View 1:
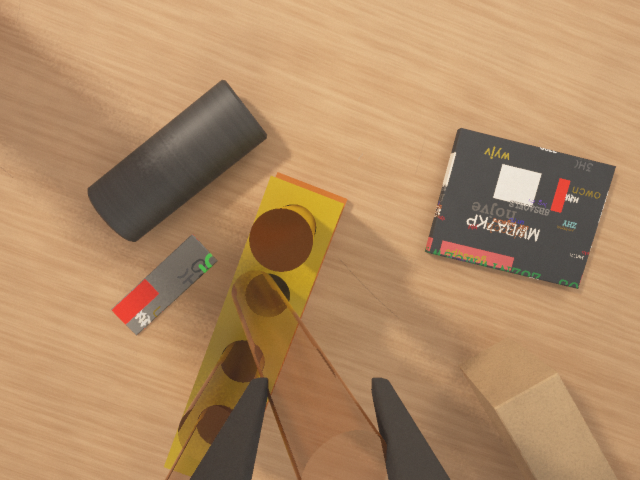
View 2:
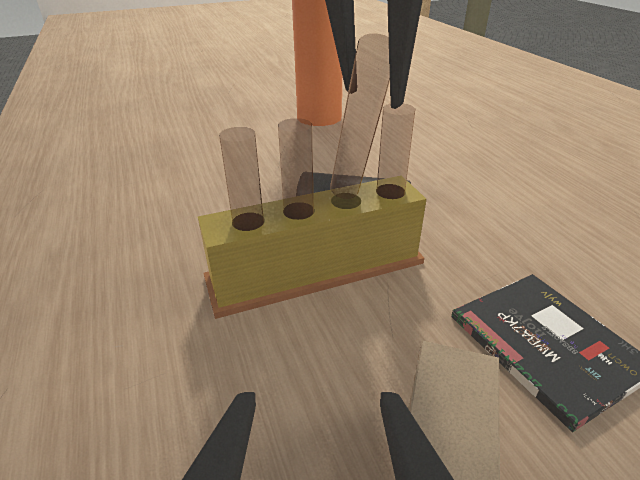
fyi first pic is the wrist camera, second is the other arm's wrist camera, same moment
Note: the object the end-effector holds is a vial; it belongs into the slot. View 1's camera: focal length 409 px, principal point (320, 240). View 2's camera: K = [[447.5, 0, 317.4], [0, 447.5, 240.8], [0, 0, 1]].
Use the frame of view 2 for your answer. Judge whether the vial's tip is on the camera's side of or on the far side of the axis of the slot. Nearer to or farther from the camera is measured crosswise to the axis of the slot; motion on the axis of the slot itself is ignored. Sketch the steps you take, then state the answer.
View 2: tip at (344, 188), slot at (346, 200)
View 1: tip at (253, 290), slot at (267, 295)
Let g be the gap along the axis, d the offset away from view 2's camera, and s the offset to the right in view 2
s ≈ -1.1 mm
In view 2 it looks 7.0 mm out along the axis: 0.85 g + 0.53 d = 7.0
In view 1 it looks -5.4 mm across the axis (right is positive): -0.96 d + 0.29 s = -5.4
Solving: g = 4.9 mm, d = 5.3 mm
=> far side
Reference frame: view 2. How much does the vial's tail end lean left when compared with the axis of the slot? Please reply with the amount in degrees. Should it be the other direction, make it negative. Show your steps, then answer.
Tip at (344, 188)
50 mm back along its center line: (360, 121)
If it were straight, that would be at (347, 102)
The difference has a component of 13.5 px right
At about 2.04 px/mm, that's 13.5 / 2.04 = 6.6 mm
Its tail end leans asin(6.6 / 50) = 8° that way, so its tip points left
=> -8
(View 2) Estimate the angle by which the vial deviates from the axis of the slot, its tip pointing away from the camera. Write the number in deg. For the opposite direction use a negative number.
20
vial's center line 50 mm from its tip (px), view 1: (287, 356)
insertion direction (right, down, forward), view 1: [0.00, -0.10, 1.00]
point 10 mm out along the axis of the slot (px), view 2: (346, 185)
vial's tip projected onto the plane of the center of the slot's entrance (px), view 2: (344, 195)
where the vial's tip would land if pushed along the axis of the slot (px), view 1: (255, 287)
